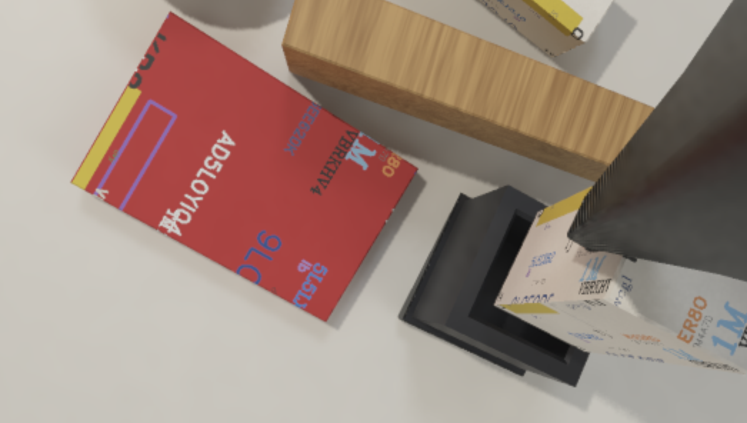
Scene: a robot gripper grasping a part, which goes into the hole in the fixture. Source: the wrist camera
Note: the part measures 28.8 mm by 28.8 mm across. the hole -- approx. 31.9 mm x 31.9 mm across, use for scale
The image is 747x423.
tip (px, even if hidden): [560, 281]
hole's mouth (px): [542, 287]
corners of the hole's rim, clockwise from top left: [518, 214], [607, 261], [566, 359], [473, 314]
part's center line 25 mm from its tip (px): [598, 276]
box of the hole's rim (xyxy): [473, 214, 607, 359]
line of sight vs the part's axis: 20.8°
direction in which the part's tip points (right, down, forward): [-0.18, 0.07, 0.98]
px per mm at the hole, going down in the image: 3.4
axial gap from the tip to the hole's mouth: 10.1 mm
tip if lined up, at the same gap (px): [557, 287]
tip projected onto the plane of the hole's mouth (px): [545, 281]
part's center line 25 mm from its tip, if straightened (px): [606, 282]
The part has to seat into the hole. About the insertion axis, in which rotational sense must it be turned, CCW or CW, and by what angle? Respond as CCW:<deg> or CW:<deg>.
CCW:1.7
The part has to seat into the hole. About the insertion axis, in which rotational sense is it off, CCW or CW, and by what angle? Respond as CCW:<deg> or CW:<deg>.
CW:1.7
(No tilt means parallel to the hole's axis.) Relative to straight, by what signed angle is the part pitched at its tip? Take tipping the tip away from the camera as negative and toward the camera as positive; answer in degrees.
-5.1°
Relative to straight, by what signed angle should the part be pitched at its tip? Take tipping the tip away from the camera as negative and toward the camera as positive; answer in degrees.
+5.1°
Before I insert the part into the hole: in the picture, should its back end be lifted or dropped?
Dropped
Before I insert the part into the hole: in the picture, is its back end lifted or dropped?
Lifted
